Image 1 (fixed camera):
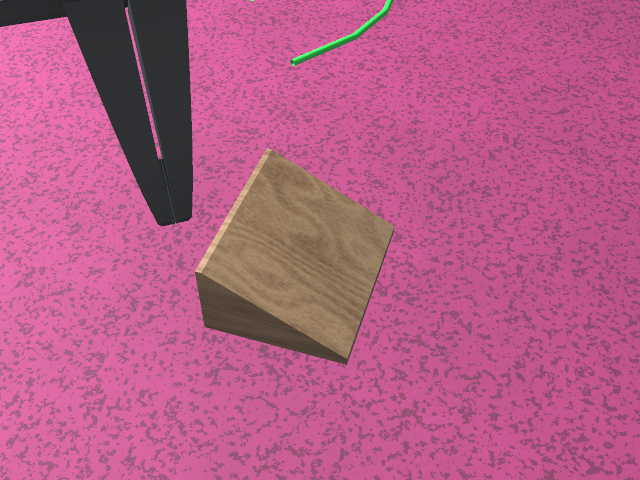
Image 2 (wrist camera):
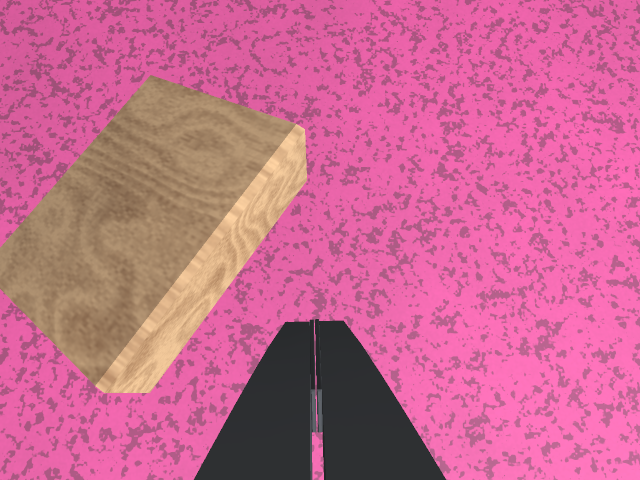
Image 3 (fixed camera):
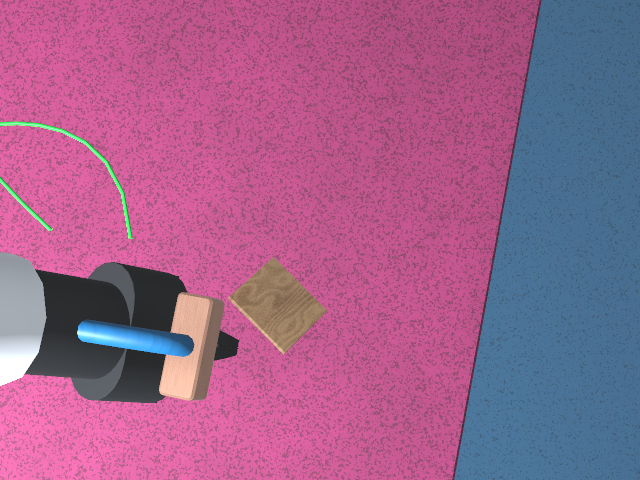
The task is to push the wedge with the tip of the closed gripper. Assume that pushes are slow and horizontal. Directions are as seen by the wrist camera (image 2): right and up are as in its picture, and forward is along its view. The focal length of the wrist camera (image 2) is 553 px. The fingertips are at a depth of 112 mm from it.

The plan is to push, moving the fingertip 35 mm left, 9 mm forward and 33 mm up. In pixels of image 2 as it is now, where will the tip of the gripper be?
(154, 179)

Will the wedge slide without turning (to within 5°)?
No
